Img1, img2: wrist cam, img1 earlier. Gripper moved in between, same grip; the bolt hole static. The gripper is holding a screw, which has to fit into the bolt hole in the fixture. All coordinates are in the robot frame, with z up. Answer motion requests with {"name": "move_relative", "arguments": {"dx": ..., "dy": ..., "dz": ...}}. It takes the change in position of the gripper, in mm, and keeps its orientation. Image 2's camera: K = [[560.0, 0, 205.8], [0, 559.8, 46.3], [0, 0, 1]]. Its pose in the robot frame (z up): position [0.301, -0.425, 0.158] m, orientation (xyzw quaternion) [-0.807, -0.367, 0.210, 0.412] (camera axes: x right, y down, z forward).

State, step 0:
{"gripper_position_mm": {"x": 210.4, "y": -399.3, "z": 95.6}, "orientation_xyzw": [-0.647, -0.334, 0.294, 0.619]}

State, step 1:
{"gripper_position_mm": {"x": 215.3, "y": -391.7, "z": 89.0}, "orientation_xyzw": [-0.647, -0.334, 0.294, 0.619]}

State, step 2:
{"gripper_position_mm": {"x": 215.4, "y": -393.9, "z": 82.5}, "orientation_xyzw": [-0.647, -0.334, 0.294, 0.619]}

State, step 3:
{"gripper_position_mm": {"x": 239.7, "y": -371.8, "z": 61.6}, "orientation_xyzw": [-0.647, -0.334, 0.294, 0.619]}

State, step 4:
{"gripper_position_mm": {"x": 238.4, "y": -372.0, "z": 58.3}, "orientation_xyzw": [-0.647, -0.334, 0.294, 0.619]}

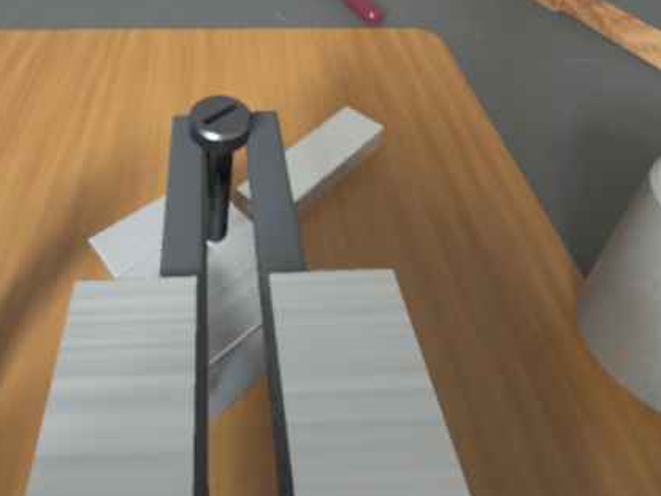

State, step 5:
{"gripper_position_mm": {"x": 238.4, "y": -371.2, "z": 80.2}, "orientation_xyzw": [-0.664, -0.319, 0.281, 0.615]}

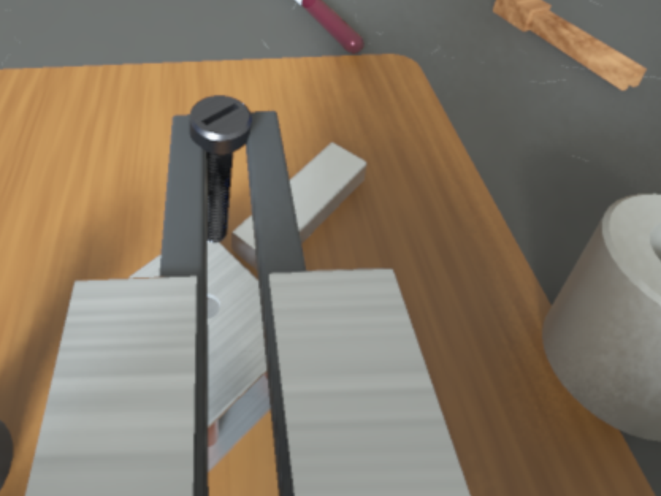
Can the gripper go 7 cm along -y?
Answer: {"name": "move_relative", "arguments": {"dx": 0.0, "dy": -70.0, "dz": 0.0}}
